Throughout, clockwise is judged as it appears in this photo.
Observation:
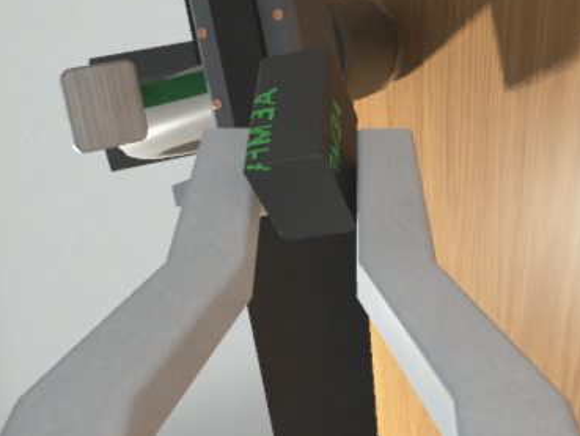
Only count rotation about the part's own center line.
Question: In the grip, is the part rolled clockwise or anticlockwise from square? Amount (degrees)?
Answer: 16 degrees anticlockwise
